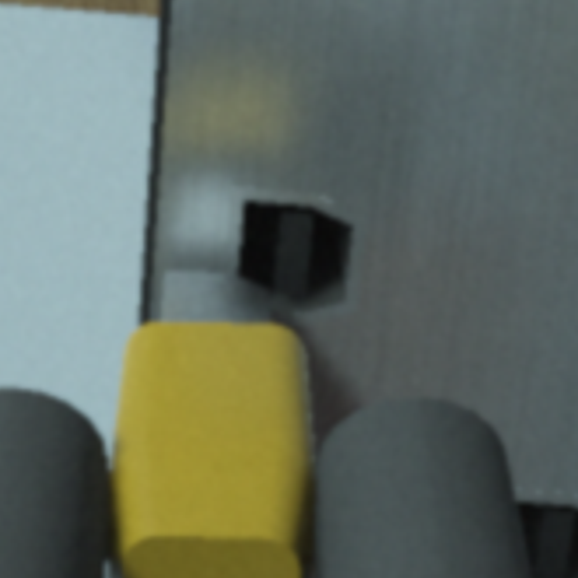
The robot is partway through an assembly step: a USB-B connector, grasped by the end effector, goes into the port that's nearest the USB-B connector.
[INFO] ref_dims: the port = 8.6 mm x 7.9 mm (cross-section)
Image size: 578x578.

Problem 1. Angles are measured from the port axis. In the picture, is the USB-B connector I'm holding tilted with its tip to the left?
Yes
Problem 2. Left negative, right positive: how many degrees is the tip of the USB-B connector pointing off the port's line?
-2°
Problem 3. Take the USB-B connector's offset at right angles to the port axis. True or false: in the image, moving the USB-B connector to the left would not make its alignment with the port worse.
False
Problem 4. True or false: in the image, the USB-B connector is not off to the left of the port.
False
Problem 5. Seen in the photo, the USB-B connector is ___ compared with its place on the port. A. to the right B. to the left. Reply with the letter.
B
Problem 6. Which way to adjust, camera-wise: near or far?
Near.
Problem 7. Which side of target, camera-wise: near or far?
Far.
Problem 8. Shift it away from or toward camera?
Toward
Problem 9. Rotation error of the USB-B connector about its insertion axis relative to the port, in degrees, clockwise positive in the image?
-3
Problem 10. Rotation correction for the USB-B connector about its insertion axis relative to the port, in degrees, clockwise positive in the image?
+3
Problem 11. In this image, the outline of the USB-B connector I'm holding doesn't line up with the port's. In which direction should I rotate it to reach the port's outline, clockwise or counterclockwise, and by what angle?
Clockwise, 3°.
